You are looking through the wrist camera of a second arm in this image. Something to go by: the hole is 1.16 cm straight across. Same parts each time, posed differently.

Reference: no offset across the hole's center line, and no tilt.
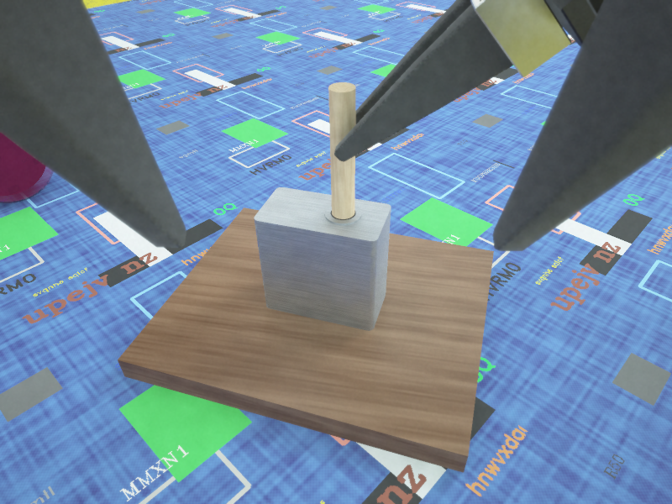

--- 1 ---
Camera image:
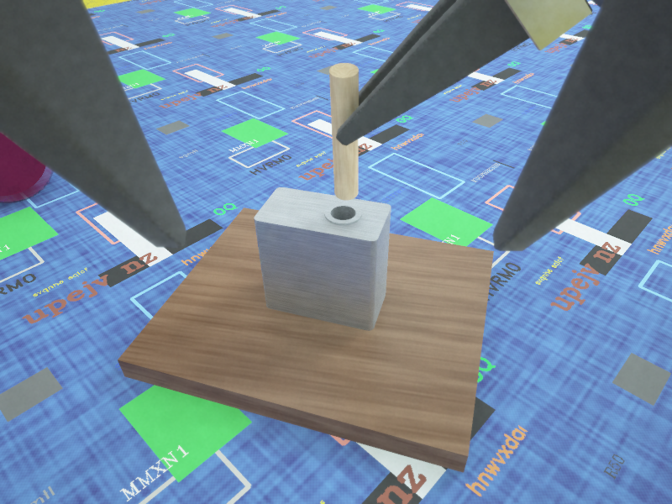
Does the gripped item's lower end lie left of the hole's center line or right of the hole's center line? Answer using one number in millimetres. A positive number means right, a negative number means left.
1.5

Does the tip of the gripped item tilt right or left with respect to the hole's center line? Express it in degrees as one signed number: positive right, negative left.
1

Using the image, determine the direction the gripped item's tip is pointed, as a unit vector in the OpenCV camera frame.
[0.03, 0.66, 0.75]

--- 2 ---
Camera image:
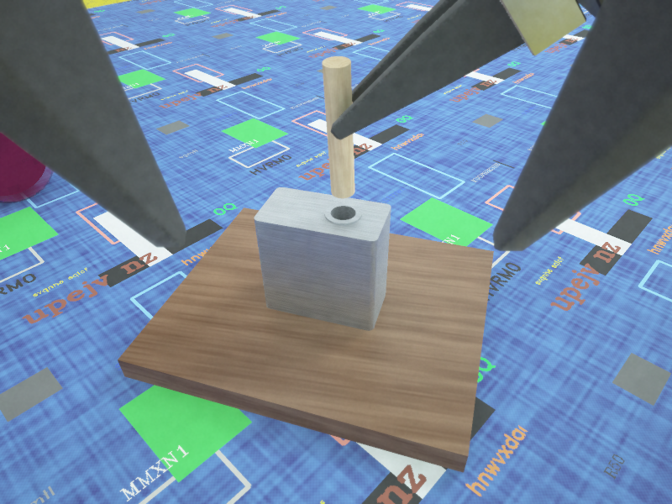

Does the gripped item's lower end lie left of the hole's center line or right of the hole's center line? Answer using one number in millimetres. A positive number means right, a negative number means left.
0.0

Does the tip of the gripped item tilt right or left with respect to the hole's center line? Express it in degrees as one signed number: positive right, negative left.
2

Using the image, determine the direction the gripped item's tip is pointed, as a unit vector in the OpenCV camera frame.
[0.05, 0.73, 0.69]
